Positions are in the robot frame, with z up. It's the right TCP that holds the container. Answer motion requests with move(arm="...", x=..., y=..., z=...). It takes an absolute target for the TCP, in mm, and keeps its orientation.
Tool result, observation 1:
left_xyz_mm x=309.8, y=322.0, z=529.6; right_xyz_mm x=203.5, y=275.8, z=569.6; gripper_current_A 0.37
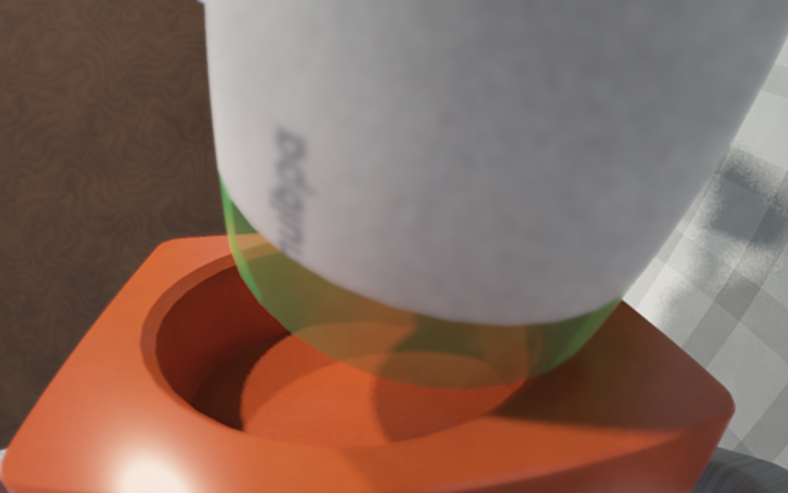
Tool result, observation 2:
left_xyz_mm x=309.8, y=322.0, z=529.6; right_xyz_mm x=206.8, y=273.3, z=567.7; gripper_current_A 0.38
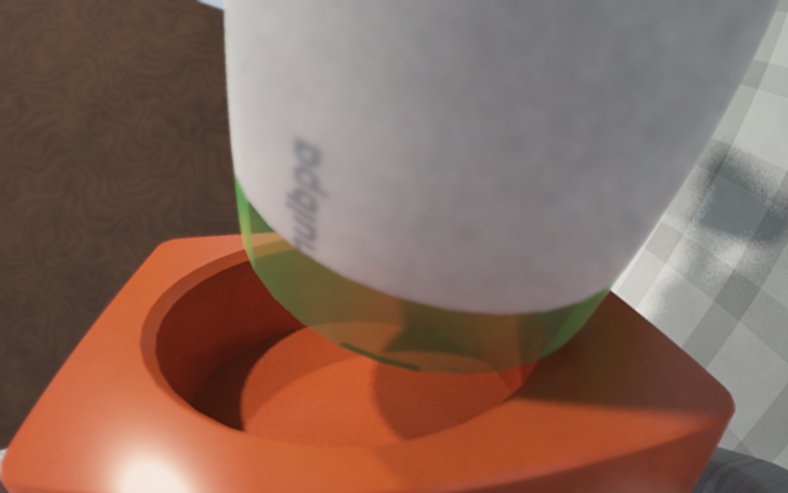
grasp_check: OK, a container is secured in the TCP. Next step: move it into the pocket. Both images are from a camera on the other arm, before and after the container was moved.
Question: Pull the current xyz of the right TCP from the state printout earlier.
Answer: x=206.8, y=273.3, z=567.7

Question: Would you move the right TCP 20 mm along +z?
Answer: move(arm="right", x=206.8, y=273.3, z=587.7)
